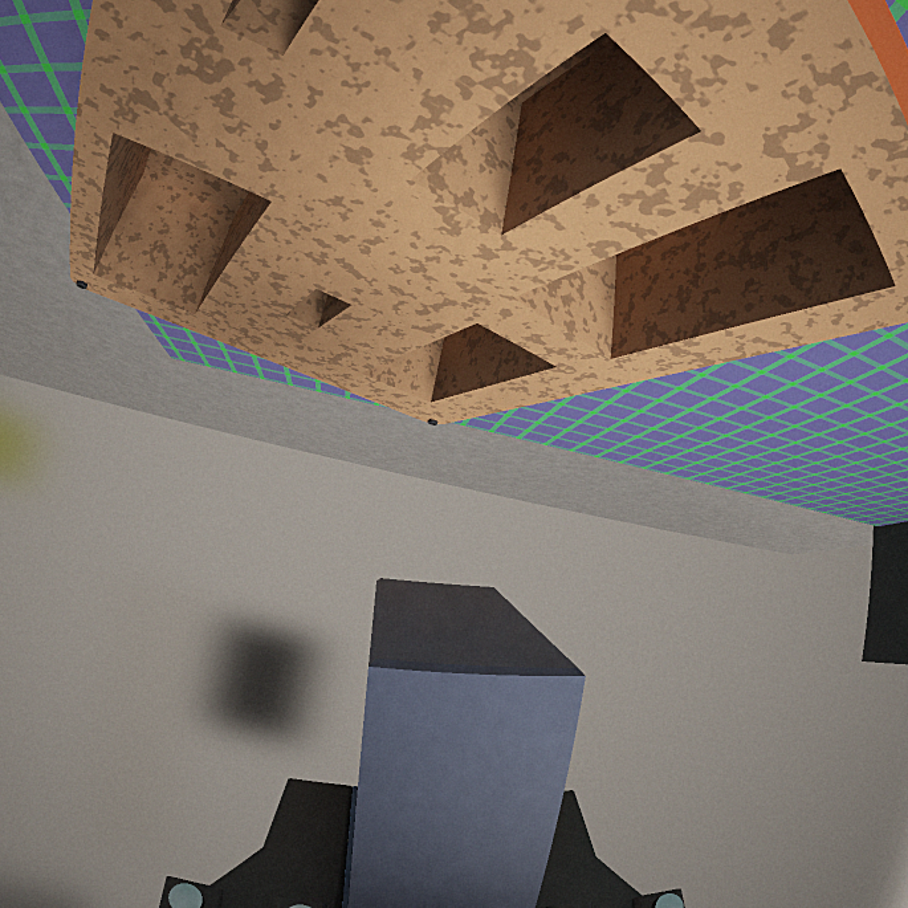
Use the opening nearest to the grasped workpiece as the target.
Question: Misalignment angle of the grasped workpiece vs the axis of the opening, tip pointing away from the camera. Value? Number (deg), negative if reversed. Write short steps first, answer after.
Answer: If it were straight, the grasped workpiece would be seen about 92° from end-on
It's seen about 103° from end-on
Its back end leans 103 - 92 = 11° away from the camera, so its tip points toward the camera
Final answer: -11

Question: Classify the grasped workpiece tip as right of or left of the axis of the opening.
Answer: left

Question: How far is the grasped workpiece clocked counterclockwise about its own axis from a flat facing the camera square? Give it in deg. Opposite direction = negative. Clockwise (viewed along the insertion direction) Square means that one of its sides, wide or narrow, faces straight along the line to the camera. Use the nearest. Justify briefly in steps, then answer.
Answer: Across its tip, its midline runs from (379, 606) to (524, 616)
Square to the camera, that would run from (379, 604) to (526, 619)
So it's rolled about 8° clockwise
Final answer: -8

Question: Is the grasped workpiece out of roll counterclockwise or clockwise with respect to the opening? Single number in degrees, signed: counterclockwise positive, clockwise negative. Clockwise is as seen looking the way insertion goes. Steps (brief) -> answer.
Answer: Across its tip, its midline runs from (379, 606) to (524, 616)
Matched to the opening, that would run from (388, 616) to (508, 608)
So it's rolled about 29° counterclockwise
Final answer: 29

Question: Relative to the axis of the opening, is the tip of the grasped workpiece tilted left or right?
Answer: left

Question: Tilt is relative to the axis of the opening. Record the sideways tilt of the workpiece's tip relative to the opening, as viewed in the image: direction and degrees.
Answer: Left, 5°

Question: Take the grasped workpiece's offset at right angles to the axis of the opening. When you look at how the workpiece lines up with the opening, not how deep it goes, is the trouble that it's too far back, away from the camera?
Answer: Yes

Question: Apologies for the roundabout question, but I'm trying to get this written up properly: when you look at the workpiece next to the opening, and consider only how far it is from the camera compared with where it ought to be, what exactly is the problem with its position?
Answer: It's too far from the camera

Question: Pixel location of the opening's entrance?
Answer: (543, 152)

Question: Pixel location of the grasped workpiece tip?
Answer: (453, 612)

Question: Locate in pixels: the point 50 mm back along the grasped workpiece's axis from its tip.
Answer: (418, 877)

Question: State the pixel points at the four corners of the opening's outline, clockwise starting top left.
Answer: (410, 180), (605, 32), (701, 131), (501, 235)

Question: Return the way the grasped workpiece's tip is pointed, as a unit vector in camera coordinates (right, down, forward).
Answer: [0.10, -0.99, 0.09]

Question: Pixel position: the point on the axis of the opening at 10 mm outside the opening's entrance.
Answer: (539, 191)

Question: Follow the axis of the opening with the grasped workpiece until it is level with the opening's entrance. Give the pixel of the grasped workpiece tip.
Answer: (525, 181)

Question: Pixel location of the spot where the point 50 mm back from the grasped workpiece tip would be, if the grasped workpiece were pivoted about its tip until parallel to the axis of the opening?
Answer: (386, 902)
